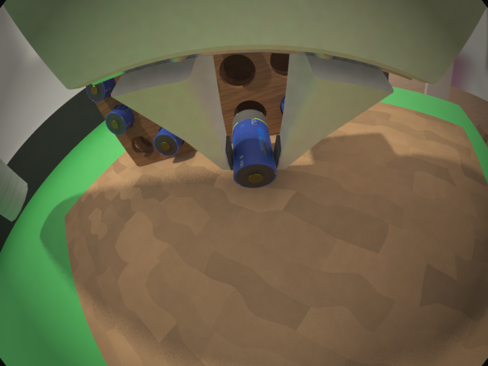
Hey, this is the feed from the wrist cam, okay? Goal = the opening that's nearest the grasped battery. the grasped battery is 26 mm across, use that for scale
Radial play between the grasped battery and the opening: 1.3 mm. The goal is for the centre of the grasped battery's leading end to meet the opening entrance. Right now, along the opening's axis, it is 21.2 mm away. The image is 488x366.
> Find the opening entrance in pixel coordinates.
[250, 115]

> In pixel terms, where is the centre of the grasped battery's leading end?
[249, 122]

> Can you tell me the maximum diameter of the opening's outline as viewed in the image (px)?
33 px

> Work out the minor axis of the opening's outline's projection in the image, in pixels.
29 px

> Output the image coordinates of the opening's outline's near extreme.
[251, 100]

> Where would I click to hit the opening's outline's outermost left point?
[234, 114]

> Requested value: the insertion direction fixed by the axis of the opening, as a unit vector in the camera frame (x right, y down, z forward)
[0.04, -0.72, 0.69]

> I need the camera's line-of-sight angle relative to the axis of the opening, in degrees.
25°

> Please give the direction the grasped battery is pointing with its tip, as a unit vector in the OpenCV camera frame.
[-0.05, -0.84, 0.54]

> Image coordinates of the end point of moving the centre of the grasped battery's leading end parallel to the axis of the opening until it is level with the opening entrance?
[250, 111]

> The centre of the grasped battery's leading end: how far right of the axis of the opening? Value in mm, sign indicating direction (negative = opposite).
-0.5

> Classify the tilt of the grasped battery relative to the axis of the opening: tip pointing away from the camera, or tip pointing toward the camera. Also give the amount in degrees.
Toward, 11°

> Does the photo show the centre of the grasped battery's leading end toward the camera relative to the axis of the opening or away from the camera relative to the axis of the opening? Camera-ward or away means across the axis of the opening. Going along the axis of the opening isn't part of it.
Toward

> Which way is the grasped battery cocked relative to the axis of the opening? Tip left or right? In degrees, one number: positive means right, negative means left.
-6

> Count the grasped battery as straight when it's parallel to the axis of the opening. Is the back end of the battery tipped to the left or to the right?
right
